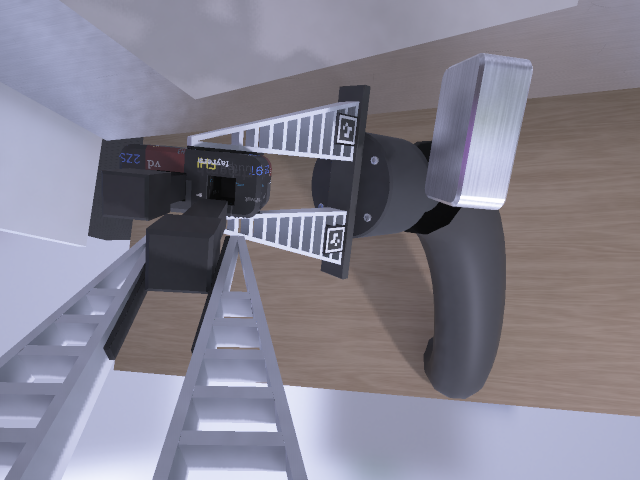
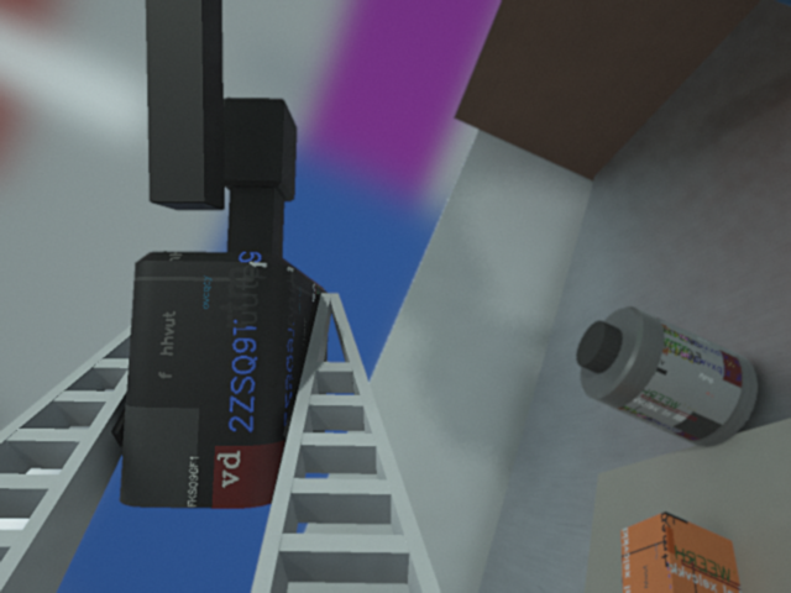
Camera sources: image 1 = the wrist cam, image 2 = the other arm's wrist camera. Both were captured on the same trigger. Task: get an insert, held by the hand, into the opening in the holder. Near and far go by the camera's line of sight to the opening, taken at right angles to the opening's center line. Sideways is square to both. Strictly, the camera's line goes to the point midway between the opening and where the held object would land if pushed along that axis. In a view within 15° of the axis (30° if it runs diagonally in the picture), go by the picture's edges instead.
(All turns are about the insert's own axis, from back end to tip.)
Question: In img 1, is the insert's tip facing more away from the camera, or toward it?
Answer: away

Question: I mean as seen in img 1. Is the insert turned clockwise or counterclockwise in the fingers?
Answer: clockwise
